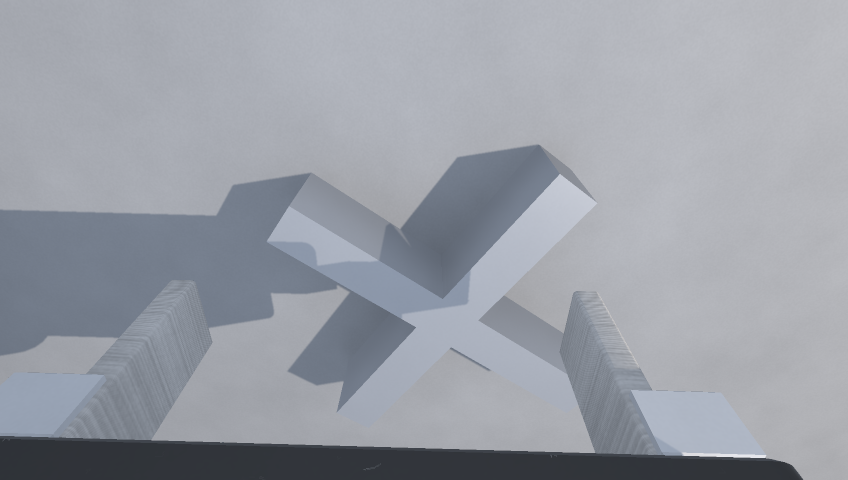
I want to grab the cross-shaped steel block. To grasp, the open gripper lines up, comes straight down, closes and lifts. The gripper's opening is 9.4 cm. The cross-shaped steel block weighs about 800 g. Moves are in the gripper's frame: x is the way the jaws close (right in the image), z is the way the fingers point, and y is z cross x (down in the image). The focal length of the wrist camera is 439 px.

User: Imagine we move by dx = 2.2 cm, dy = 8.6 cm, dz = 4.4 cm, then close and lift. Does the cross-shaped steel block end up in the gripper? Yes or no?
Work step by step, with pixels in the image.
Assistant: Open fingertips: (341, 403) and (552, 409)
Their height above the table: 1.2 cm
Way in: clear.
The fingers overlap it by 1.6 cm from their tips.
They only catch its edge, so the first finger pushes it aside.
Answer: No

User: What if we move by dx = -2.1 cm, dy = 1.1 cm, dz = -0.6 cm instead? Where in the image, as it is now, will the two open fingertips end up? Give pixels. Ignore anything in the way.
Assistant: (126, 353) and (481, 363)

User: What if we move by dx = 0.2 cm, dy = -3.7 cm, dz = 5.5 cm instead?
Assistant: (262, 116) and (545, 123)
